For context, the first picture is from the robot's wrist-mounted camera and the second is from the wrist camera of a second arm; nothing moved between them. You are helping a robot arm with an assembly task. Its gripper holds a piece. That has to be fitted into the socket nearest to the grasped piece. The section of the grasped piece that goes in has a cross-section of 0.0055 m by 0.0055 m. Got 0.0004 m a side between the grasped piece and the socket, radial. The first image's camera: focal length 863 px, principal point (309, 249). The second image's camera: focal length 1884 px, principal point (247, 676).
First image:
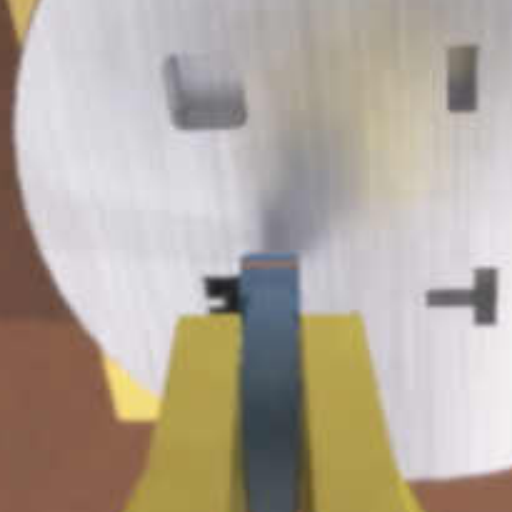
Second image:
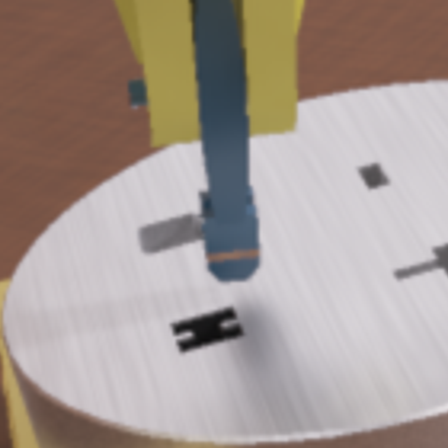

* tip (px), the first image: (269, 263)
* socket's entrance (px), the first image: (237, 302)
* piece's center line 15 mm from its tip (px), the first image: (270, 369)
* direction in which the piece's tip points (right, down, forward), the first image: [-0.04, -0.59, 0.81]
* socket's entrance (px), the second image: (206, 329)
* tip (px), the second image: (233, 274)
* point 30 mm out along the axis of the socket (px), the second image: (135, 44)
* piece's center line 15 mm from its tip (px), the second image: (223, 140)
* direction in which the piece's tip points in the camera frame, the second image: [0.06, 0.72, 0.69]
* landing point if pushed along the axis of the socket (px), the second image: (237, 291)
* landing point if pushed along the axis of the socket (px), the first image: (272, 253)
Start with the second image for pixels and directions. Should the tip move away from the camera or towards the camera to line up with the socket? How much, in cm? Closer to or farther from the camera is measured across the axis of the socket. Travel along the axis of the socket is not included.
0.63 cm towards
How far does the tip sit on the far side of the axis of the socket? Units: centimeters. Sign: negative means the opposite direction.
0.63
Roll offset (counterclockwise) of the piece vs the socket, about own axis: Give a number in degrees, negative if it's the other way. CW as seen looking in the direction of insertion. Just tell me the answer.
-6
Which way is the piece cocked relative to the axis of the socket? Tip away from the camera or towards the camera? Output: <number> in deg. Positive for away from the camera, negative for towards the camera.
5
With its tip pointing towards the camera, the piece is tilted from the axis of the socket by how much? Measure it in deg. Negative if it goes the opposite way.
-5
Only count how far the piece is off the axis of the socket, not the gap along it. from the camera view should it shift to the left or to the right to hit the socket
to the left
